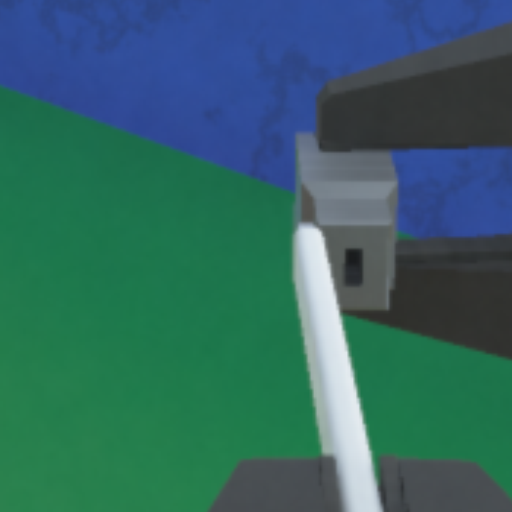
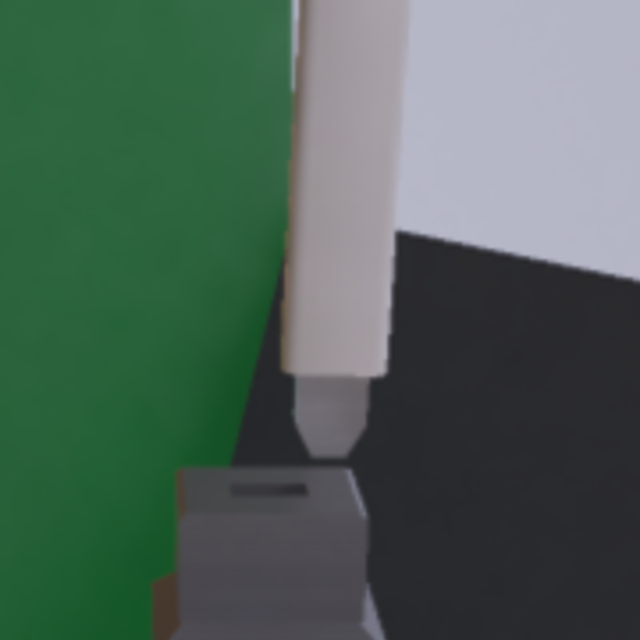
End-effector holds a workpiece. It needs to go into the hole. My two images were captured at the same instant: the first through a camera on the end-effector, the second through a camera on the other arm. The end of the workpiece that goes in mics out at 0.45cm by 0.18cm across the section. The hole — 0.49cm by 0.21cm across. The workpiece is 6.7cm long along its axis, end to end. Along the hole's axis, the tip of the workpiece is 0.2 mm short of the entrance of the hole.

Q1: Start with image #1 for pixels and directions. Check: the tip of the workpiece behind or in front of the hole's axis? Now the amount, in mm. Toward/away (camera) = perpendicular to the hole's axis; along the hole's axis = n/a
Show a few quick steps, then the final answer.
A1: Image #1: tip at (303, 234), hole at (353, 267)
Image #2: tip at (327, 455), hole at (268, 489)
Let g be the gap along the axis, d the offset away from image #1's camera, and s the offset to the right in image #1
s ≈ -5.2 mm
In image #1 it looks -4.7 mm out along the axis: 0.43 g + 0.9 d + 0.03 s = -4.7
In image #2 it looks 2.4 mm out along the axis: 0.93 g - 0.08 d - 0.35 s = 2.4
Solving: g = 0.2 mm, d = -5.1 mm
Answer: 5.1 mm in front

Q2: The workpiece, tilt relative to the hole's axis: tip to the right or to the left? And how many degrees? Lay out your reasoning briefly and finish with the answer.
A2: Tip at (303, 234)
50 mm back along its center line: (347, 461)
If it were straight, that would be at (329, 473)
The difference has a component of 19.3 px to the right
At about 11.69 px/mm, that's 19.3 / 11.69 = 1.7 mm
Its tail end leans asin(1.7 / 50) = 2° that way, so its tip points to the left
Answer: 2 degrees left

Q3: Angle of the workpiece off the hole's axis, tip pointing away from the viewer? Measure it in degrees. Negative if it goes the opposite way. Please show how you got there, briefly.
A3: Tip at (303, 234)
50 mm back along its center line: (347, 461)
If it were straight, that would be at (329, 473)
The difference has a component of 8.6 px toward the viewer
At about 10.09 px/mm, that's 8.6 / 10.09 = 0.9 mm
Its tail end leans asin(0.9 / 50) = 1° that way, so its tip points away from the viewer
Answer: 1

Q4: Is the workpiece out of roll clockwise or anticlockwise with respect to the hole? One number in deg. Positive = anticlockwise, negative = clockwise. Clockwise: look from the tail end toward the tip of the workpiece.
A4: 0
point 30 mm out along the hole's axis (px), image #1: (375, 397)
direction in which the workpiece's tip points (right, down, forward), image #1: [-0.01, -0.32, 0.95]
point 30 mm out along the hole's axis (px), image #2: (280, 8)
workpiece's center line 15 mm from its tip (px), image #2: (340, 234)
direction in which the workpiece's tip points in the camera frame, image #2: [-0.02, 0.95, 0.31]
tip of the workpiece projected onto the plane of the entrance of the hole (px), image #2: (327, 457)
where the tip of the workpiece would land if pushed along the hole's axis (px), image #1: (303, 233)
